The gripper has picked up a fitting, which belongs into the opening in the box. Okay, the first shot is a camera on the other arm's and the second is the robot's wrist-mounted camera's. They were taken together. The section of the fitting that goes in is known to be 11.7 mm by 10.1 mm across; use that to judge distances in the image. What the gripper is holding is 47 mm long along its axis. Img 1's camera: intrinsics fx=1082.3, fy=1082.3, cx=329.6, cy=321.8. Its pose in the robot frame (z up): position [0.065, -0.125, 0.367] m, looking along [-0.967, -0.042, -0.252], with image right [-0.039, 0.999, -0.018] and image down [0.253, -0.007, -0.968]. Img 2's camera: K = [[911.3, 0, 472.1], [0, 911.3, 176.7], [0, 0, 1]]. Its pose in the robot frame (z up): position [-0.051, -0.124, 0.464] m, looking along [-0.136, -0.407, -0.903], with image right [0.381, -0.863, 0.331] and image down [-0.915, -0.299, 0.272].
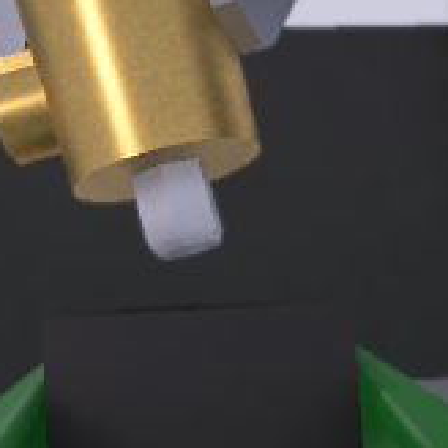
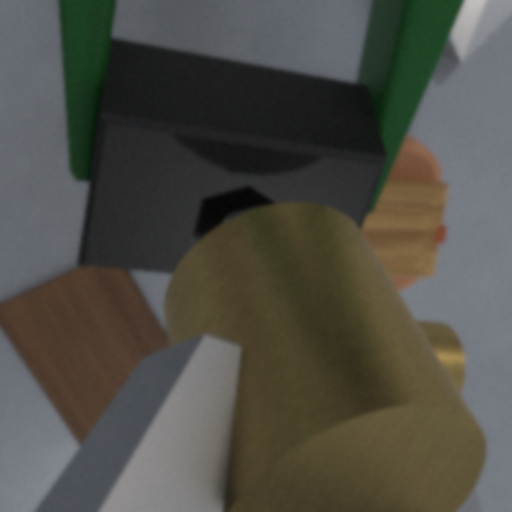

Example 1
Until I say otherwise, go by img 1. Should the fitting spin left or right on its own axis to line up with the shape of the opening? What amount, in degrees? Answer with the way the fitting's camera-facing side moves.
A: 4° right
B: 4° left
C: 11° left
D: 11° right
D
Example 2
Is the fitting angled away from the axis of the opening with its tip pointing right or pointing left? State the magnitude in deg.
right, 12°
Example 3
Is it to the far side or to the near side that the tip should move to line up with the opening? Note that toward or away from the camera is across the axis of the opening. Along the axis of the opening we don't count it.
far side
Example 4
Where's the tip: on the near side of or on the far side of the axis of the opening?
near side
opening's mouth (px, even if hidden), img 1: x=192, y=316
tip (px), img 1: x=189, y=250
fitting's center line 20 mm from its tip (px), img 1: x=153, y=118
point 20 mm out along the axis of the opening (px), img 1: x=184, y=184
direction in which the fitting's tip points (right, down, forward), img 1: [0.27, 0.96, -0.06]
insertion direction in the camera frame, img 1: [0.07, 0.99, -0.11]
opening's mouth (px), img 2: x=239, y=222
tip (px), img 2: x=248, y=231
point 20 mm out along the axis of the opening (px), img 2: x=244, y=314
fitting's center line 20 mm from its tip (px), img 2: x=287, y=330
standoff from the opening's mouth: 9.0 mm
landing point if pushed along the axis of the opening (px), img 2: x=246, y=193
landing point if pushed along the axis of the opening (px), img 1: x=192, y=311
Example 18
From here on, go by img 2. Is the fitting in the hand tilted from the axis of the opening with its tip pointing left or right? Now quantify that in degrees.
left, 12°
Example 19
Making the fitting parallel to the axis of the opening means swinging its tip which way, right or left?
right
